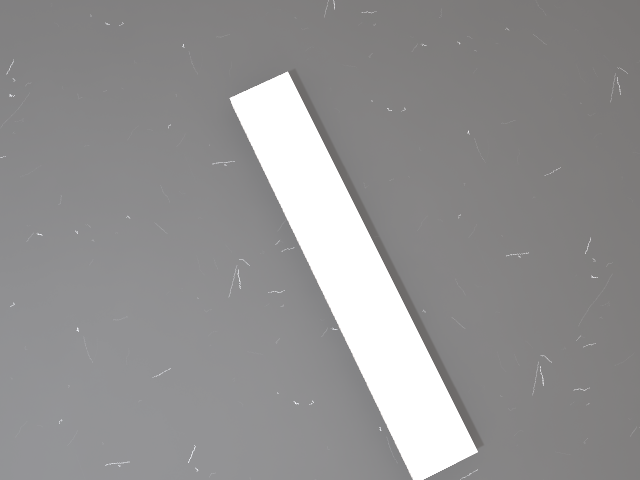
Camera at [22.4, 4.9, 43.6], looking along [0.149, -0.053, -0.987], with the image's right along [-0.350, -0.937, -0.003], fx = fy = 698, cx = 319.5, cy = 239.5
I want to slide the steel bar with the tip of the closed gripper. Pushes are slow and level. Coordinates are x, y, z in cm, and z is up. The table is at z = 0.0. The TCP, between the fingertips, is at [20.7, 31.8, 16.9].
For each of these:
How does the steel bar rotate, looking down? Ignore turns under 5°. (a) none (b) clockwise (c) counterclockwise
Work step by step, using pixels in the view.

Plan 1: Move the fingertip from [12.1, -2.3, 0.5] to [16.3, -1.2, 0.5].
Center of mass: [348, 269]
Path: [495, 474] to [451, 413]
The line of the push goes through the center of mass.
That leaves almost no lever to turn it.
Answer: a
